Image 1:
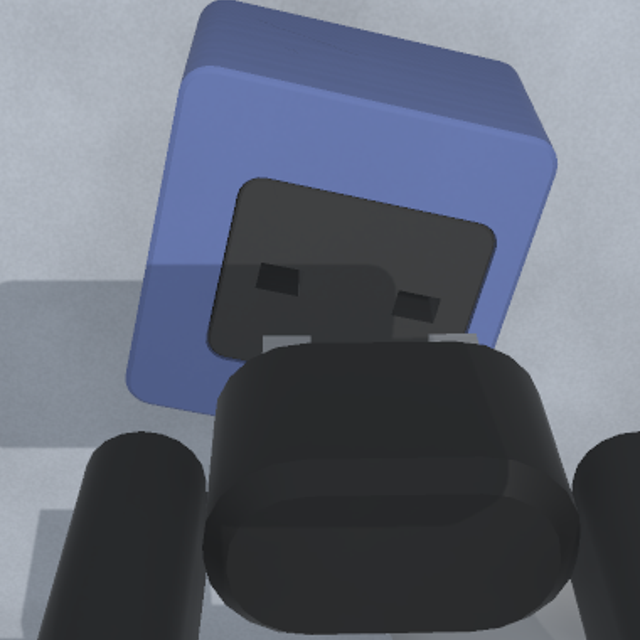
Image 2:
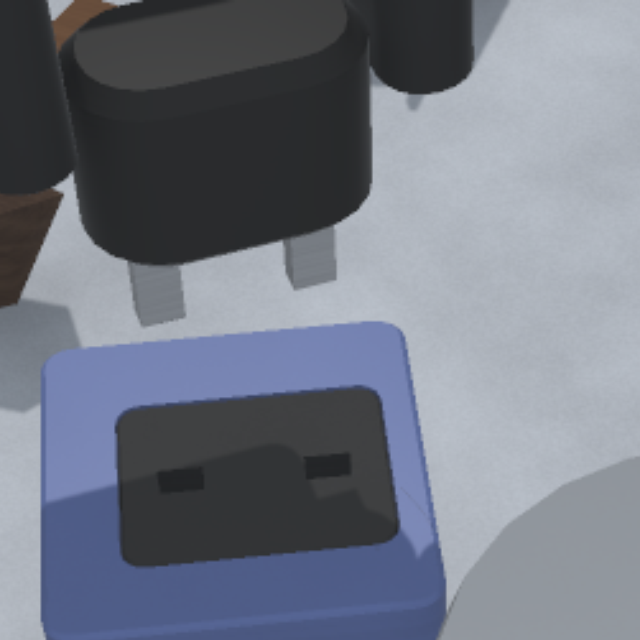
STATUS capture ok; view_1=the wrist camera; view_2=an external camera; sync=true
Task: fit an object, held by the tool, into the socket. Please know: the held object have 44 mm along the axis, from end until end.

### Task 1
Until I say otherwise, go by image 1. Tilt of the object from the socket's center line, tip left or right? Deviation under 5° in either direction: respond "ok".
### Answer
ok
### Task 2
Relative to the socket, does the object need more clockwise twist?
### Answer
Yes.
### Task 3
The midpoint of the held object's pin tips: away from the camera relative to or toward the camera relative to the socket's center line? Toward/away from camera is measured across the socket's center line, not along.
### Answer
Toward
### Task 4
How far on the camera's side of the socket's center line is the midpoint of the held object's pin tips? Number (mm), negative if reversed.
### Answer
7
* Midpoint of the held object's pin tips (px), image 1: (369, 345)
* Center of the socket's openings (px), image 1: (348, 293)
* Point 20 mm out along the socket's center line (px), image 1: (352, 360)
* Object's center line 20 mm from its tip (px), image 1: (378, 432)
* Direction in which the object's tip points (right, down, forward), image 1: [-0.02, -0.48, 0.88]
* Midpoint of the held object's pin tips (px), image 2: (236, 297)
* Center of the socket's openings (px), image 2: (254, 473)
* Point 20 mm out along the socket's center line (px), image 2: (243, 376)
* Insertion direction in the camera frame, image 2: [0.02, 0.63, 0.78]
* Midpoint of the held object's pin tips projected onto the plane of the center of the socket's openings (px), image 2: (251, 436)
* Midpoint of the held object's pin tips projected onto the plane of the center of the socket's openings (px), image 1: (361, 251)
